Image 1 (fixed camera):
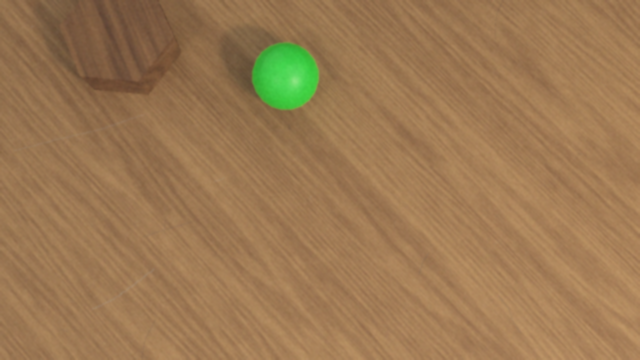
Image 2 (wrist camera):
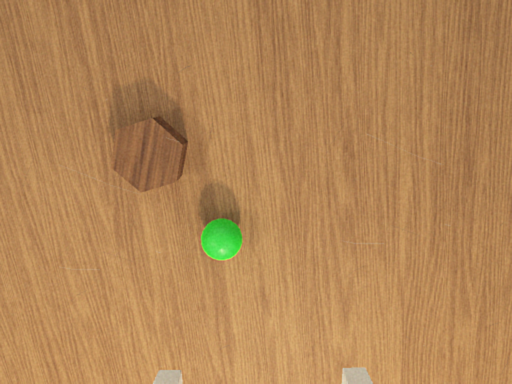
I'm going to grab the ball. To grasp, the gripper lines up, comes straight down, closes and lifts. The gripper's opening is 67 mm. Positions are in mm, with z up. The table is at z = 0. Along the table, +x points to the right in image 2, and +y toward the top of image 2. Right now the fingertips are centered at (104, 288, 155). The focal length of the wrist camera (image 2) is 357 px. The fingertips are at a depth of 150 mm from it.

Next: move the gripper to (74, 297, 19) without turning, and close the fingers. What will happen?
It's held firmly, and lifts cleanly.

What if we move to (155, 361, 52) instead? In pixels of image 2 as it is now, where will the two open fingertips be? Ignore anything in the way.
(288, 164) and (392, 162)

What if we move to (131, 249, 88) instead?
(251, 350) and (357, 348)

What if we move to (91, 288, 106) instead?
(176, 312) and (297, 311)

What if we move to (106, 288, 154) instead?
(187, 378) and (345, 376)

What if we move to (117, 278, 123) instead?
(220, 349) and (351, 347)

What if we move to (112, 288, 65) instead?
(221, 276) and (322, 274)

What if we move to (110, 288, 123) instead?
(207, 333) and (339, 331)
